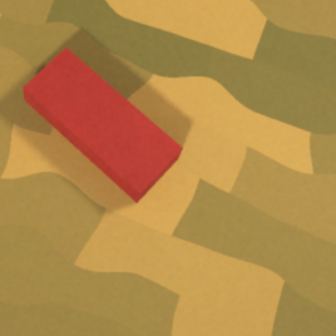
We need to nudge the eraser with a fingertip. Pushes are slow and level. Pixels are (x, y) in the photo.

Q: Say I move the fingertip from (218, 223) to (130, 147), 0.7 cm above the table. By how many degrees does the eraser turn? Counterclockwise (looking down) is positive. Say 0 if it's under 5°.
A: 0
